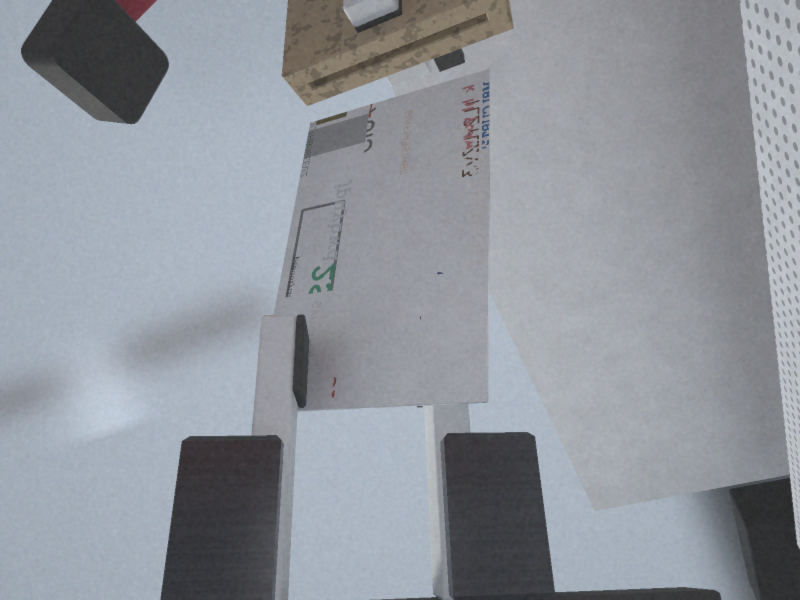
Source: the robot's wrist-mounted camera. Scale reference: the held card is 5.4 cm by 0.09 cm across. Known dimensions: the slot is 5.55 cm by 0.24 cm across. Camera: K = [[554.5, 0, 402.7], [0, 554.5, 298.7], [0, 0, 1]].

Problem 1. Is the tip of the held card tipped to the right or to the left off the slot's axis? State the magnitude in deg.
Right, 6°

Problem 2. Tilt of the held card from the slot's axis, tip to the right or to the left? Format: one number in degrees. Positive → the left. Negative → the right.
-6

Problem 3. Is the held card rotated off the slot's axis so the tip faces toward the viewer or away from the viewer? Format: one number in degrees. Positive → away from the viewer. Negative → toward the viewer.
1

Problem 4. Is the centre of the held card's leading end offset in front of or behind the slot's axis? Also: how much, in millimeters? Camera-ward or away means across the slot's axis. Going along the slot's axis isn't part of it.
0.0 mm

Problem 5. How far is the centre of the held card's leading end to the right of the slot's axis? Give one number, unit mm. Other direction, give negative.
-0.1

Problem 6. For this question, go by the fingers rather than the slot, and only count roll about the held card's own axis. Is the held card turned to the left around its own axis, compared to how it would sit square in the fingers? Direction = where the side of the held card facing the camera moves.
Yes
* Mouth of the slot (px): (393, 54)
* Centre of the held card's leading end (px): (394, 98)
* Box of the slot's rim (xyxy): [308, 14, 488, 89]
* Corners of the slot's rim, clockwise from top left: (308, 83), (485, 14), (488, 21), (312, 89)
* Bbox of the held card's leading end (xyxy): [314, 69, 485, 122]
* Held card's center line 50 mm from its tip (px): (377, 256)
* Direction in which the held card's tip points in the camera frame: [0.07, -0.90, 0.43]
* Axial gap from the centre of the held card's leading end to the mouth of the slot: 16.5 mm
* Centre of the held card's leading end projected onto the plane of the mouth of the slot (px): (392, 54)
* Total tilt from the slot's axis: 6°
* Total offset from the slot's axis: 0.1 mm
